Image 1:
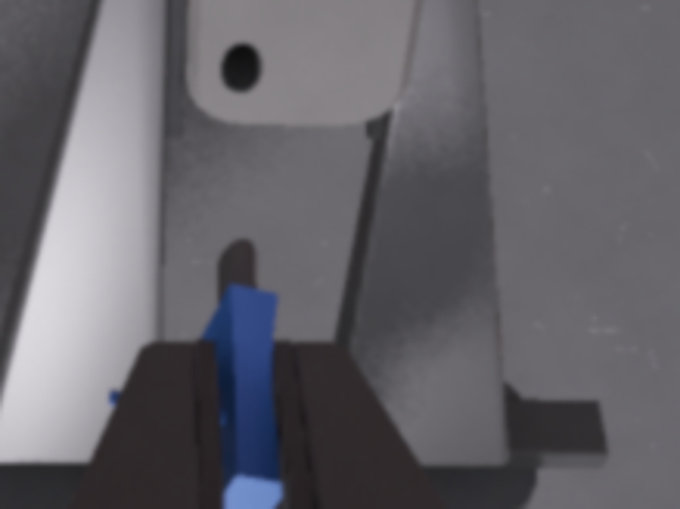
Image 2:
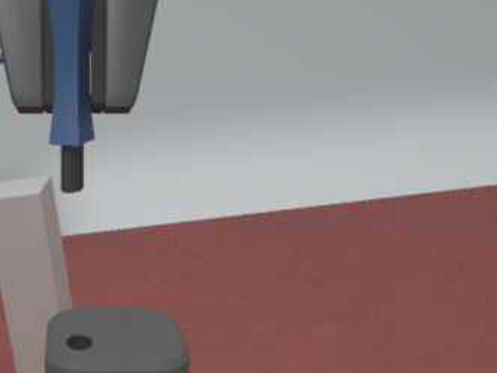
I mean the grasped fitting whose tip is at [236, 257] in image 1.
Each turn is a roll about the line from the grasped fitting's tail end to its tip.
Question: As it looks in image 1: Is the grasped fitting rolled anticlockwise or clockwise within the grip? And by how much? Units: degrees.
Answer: Clockwise, 17°
